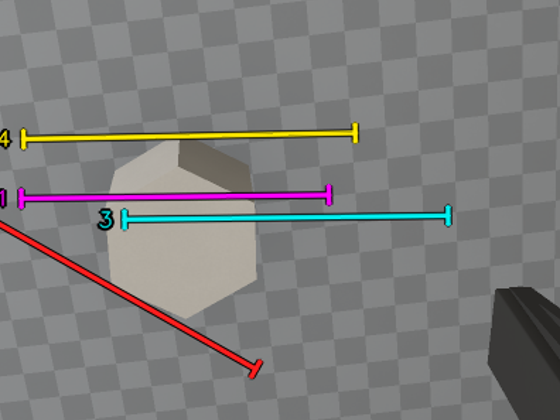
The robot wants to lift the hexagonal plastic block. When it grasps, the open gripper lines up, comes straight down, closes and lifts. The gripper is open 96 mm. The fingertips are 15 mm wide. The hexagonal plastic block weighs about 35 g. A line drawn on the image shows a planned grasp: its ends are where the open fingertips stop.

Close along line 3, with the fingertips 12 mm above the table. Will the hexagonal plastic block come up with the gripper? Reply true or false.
false
